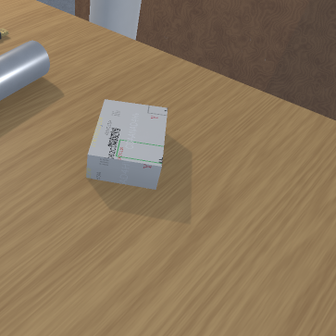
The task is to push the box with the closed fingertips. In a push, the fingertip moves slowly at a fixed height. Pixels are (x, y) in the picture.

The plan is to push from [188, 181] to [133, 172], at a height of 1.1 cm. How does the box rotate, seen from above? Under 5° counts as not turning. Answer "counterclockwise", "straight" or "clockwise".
clockwise
